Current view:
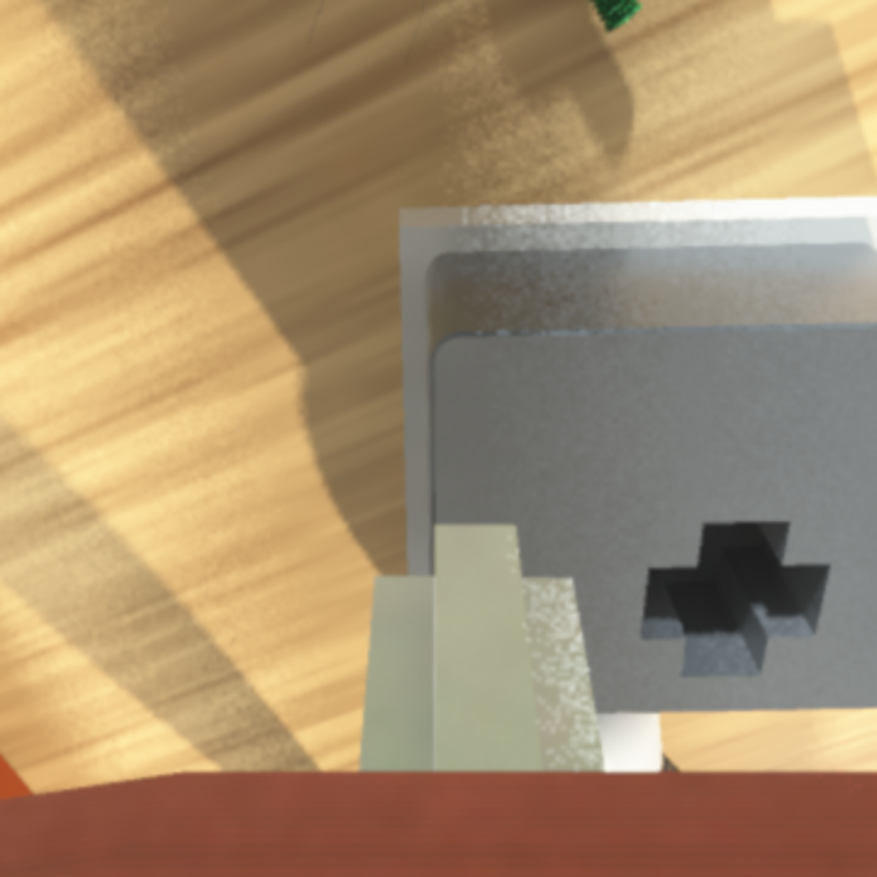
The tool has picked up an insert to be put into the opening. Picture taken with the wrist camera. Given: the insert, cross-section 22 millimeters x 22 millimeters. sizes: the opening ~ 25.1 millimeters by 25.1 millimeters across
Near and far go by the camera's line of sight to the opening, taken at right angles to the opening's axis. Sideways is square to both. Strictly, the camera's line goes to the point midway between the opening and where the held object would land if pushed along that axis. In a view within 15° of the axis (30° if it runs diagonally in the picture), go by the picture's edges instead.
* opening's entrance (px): [733, 602]
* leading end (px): [471, 609]
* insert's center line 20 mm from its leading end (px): [476, 724]
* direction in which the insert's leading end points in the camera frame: [0.02, -0.62, 0.78]
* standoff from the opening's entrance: 25.4 mm
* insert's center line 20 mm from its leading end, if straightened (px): [481, 712]
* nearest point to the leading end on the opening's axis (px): [785, 708]
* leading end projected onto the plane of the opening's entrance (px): [462, 512]
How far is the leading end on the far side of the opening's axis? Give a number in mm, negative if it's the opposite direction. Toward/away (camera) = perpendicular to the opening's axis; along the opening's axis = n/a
-26.8
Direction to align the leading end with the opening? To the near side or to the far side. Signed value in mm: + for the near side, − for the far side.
-26.8
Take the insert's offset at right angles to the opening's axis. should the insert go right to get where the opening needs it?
yes
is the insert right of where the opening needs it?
no
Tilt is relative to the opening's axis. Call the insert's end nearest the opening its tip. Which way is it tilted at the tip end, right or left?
right
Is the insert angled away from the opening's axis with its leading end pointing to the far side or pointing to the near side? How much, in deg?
near side, 4°
